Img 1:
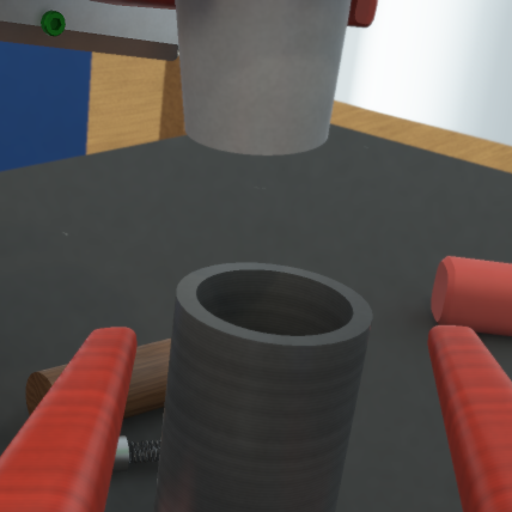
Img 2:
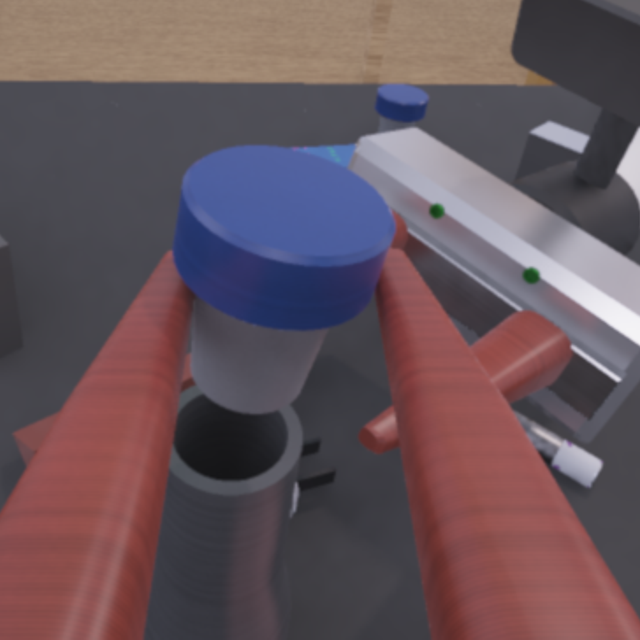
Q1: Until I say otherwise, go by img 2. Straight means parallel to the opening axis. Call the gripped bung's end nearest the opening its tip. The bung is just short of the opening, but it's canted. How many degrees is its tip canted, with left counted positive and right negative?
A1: +7°

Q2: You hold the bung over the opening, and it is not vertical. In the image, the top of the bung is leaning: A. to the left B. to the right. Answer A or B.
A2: B

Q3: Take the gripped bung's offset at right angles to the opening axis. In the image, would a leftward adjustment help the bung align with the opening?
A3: Yes

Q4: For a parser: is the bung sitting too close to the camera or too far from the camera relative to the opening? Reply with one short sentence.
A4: It is too close to the camera.

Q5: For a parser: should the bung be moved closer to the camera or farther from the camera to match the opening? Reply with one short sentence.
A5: It should be moved farther from the camera.
